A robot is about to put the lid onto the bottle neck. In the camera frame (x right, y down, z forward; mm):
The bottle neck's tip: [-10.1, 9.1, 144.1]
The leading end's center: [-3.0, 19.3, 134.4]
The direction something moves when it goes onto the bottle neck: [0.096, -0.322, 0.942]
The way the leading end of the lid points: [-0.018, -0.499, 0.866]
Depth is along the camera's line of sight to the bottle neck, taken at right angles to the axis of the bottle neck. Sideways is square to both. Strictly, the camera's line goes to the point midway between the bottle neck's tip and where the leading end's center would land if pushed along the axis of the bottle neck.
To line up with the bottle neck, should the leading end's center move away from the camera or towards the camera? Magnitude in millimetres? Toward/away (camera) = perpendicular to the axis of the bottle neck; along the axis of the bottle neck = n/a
4 mm towards
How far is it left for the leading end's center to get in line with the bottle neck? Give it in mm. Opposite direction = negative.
+10
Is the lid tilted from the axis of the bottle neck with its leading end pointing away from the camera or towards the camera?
Towards
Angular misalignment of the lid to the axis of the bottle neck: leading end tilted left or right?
Left
